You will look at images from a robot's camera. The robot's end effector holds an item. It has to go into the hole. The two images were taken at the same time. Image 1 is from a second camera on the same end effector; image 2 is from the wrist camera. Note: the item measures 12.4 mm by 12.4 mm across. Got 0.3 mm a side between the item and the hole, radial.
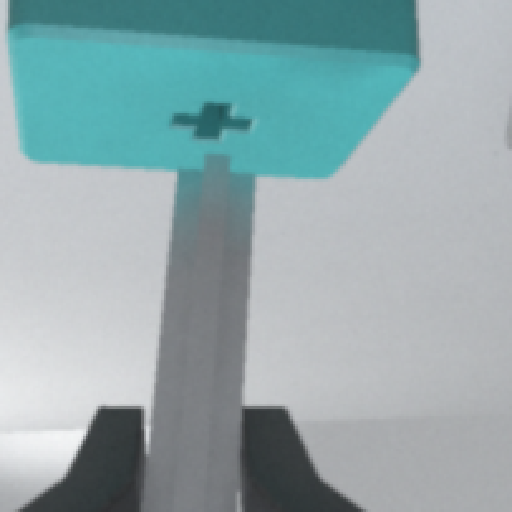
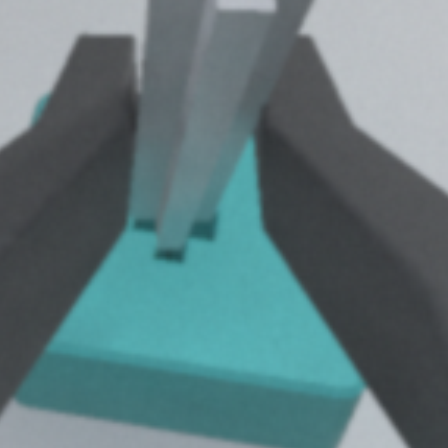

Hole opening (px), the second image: (174, 220)
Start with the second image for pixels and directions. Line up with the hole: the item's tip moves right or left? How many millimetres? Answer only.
0.6 mm right
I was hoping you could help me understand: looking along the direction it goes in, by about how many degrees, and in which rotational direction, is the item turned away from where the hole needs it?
9° counterclockwise
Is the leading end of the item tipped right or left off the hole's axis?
Left
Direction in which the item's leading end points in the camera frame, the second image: [-0.07, 0.43, 0.90]
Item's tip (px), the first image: (216, 178)
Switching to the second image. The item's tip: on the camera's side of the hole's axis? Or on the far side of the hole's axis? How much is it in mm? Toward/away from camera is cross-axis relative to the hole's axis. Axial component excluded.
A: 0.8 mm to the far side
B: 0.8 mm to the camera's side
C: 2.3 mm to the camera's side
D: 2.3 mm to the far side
C
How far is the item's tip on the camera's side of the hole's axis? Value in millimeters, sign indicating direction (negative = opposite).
2.3
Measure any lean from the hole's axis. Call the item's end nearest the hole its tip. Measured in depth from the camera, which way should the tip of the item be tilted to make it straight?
Toward the camera
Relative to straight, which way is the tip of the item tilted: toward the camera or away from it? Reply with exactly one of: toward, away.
away
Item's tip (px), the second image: (170, 206)
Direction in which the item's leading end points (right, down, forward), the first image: [0.08, -0.91, 0.41]
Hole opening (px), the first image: (212, 123)
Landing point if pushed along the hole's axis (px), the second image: (171, 234)
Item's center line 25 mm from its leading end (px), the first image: (204, 319)
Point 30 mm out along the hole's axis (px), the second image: (170, 131)
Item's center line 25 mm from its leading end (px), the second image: (181, 165)
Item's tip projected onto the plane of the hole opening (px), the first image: (215, 117)
